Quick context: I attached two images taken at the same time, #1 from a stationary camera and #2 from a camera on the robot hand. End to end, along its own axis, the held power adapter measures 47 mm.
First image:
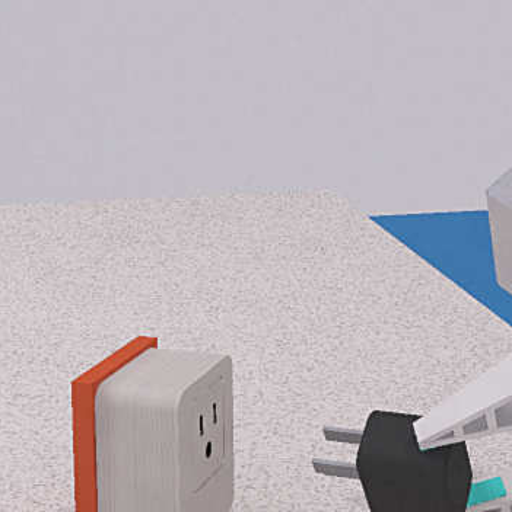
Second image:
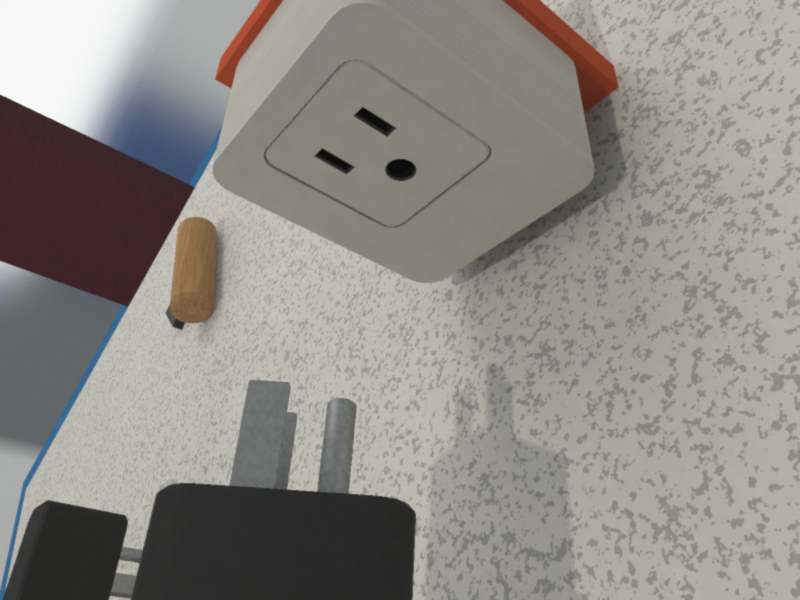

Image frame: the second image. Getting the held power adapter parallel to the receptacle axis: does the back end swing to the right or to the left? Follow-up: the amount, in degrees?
right, 1°
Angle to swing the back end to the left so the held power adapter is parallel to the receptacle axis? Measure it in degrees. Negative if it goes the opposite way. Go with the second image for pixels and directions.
-1
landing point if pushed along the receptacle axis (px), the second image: (329, 191)
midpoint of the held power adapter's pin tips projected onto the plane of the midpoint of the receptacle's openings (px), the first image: (193, 443)
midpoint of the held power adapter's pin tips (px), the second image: (306, 399)
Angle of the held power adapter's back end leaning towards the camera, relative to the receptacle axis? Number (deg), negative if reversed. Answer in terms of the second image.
-2
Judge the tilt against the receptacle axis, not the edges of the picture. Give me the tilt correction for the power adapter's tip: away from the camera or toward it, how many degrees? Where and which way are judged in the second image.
Away from the camera, 2°
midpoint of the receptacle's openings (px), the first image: (208, 433)
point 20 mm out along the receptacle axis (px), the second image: (371, 239)
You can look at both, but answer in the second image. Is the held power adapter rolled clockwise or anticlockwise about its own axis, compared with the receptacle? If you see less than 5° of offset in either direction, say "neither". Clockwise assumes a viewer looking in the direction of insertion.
anticlockwise
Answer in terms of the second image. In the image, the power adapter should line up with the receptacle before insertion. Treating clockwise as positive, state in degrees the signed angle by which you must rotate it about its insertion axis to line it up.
+36°
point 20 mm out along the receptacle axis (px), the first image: (263, 439)
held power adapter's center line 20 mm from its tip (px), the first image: (379, 465)
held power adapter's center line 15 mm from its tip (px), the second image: (293, 492)
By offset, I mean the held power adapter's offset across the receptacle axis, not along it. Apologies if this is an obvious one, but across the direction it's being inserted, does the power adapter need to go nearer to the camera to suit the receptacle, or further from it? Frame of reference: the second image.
nearer
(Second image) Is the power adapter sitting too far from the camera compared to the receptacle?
Yes
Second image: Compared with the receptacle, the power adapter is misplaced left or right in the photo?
Left
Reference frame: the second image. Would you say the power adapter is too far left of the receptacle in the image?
Yes
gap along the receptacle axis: 45.4 mm
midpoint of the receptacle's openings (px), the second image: (376, 155)
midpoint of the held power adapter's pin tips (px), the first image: (322, 457)
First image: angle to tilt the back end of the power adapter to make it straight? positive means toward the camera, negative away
-3°
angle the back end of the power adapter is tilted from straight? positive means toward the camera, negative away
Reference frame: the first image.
+3°
